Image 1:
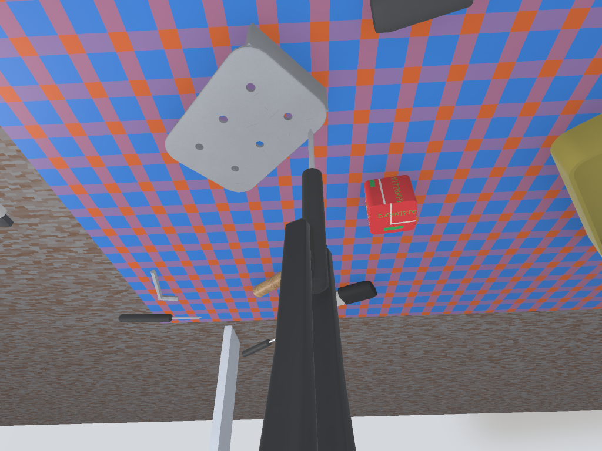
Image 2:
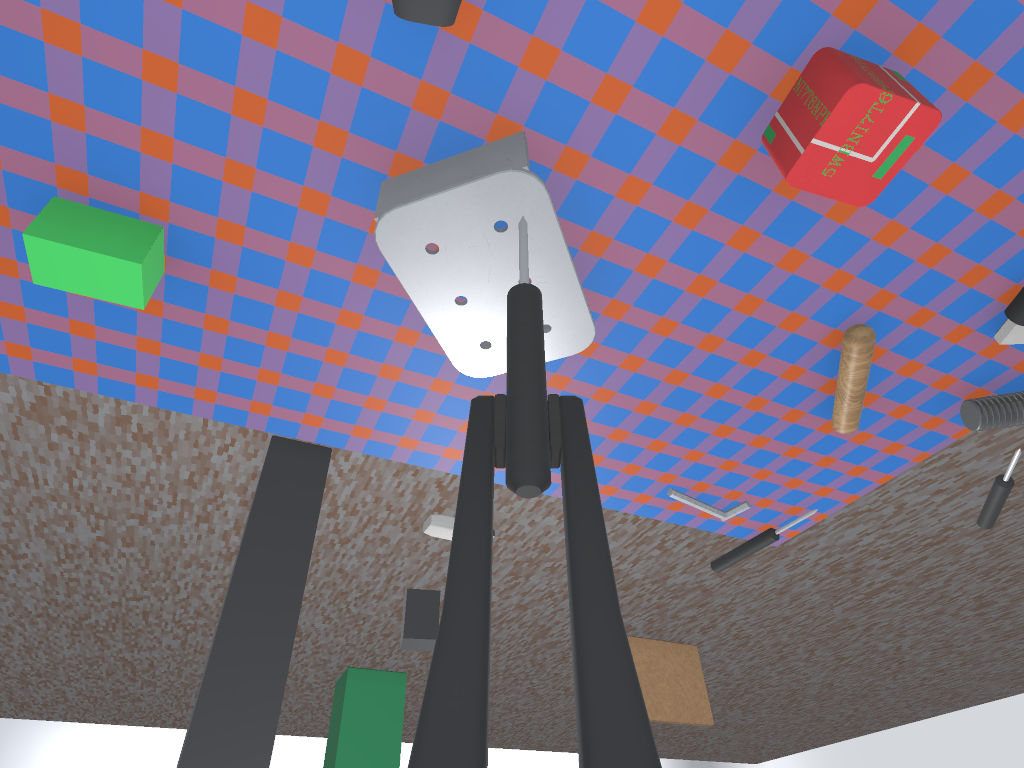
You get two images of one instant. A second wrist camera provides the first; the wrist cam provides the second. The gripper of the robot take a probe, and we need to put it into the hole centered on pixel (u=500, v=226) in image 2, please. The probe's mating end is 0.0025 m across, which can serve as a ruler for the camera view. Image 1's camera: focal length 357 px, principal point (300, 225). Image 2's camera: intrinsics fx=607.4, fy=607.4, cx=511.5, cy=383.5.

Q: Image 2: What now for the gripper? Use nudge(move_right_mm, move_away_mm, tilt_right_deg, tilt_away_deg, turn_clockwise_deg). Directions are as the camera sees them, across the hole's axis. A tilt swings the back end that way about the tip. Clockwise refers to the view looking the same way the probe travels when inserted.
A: nudge(-6.7, 8.9, 2, 0, 0)
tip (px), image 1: (310, 128)
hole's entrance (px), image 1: (288, 116)
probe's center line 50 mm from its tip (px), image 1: (312, 200)
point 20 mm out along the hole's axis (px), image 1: (287, 140)
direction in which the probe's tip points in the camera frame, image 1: [0.00, -0.75, 0.66]
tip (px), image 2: (522, 216)
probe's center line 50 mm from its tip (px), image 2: (525, 338)
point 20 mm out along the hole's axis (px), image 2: (502, 266)
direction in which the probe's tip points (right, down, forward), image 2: [0.00, -0.75, 0.66]
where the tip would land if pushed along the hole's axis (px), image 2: (521, 199)
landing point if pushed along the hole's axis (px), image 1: (309, 118)
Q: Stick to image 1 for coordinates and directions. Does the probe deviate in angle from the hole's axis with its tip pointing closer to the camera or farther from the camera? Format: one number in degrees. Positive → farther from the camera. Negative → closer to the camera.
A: 2
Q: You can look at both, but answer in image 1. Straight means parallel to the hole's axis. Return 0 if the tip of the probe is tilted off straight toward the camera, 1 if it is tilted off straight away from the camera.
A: 1
